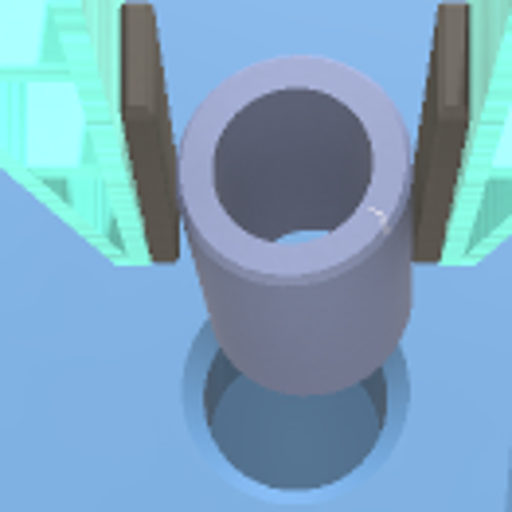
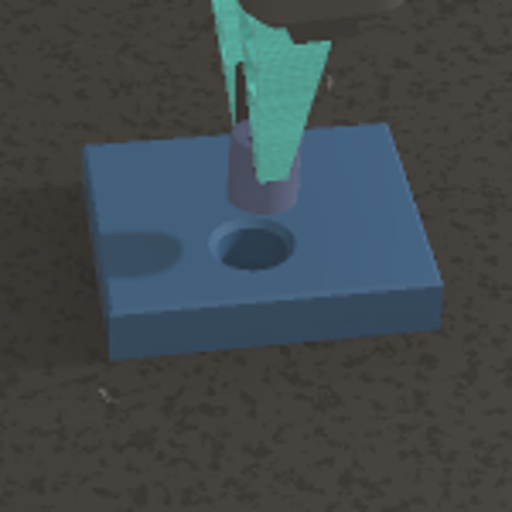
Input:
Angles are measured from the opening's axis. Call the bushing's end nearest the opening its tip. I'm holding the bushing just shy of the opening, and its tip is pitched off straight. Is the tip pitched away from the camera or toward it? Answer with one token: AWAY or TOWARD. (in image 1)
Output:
TOWARD

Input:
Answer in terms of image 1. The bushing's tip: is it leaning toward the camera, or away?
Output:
toward

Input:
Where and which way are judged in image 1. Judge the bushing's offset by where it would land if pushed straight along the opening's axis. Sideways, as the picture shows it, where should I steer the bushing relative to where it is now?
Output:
Further left

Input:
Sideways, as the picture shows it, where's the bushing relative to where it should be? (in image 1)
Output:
Too far right

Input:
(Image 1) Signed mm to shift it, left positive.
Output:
1.2 mm

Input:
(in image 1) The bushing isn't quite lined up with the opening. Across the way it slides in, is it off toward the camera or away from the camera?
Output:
away

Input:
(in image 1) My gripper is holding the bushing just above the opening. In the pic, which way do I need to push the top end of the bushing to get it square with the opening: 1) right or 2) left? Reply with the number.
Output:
1

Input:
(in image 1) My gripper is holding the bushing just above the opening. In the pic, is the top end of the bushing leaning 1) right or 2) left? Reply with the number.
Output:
2
